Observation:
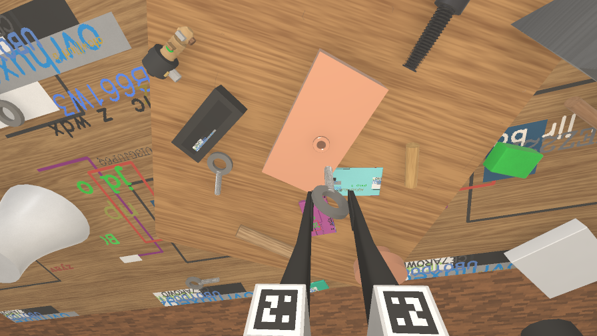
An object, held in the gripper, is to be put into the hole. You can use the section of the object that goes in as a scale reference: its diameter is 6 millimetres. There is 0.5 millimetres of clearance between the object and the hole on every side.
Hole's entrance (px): [321, 145]
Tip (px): [328, 169]
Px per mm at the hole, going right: 1.3
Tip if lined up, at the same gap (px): [321, 159]
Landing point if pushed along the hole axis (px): [327, 154]

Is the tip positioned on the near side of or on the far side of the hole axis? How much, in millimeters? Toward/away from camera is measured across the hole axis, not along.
Far side, 8.6 mm

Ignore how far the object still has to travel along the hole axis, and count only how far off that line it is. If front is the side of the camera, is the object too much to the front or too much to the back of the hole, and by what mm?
Too much to the back, 8.6 mm.

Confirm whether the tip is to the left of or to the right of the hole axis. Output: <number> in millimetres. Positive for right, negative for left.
+4.3

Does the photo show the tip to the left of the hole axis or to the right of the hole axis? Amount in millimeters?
Right, 4.3 mm

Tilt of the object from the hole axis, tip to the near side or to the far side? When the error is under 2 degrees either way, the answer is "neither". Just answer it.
neither
